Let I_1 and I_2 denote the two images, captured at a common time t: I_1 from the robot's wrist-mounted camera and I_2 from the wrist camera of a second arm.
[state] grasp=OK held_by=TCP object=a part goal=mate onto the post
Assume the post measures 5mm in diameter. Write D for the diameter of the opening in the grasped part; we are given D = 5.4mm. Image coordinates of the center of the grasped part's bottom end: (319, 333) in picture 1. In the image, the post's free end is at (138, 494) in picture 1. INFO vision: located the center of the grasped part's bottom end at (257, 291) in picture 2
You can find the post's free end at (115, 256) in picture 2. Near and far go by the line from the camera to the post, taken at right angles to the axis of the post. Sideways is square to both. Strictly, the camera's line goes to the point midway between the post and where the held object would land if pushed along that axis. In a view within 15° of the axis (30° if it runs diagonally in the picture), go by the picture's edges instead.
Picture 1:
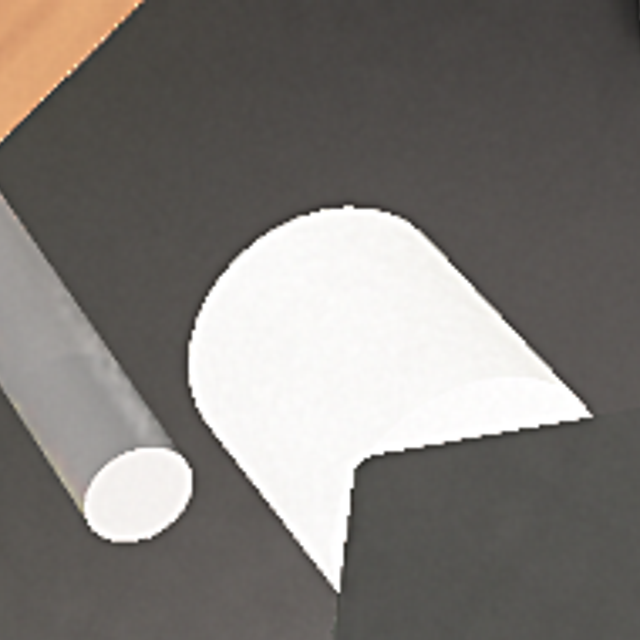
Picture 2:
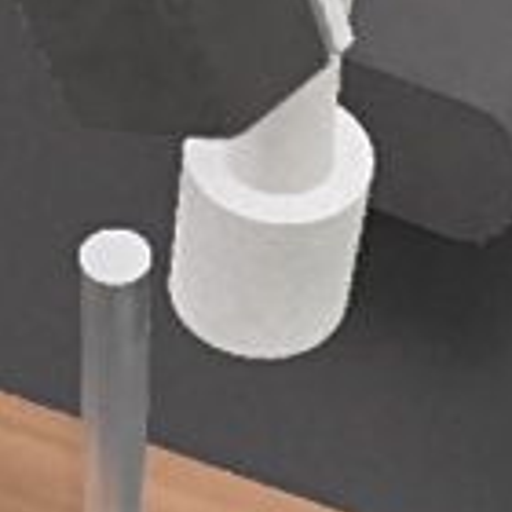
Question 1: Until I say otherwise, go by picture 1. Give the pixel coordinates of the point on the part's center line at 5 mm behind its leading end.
(370, 393)

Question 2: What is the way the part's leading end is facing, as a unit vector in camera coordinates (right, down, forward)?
[-0.50, -0.61, 0.61]

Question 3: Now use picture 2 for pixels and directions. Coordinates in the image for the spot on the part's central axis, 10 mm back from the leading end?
(272, 194)

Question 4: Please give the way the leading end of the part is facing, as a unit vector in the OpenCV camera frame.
[-0.05, 0.64, 0.77]

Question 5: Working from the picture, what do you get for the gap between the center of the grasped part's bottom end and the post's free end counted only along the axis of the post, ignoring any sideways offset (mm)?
1

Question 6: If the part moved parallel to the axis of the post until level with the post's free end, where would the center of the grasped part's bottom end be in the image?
(257, 299)

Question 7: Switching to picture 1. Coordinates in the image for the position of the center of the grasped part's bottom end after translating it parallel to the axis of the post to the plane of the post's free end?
(310, 322)

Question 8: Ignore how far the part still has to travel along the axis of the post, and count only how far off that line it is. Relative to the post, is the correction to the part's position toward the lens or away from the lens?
Away from the lens

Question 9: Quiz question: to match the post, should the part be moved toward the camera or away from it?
Away from it

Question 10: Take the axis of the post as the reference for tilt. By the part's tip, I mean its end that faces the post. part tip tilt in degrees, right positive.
-2

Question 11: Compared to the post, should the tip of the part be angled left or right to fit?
Right.

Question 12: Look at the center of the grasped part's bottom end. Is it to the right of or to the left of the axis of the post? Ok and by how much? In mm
10 mm right

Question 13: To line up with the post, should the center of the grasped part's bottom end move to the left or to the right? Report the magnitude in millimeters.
10 mm left
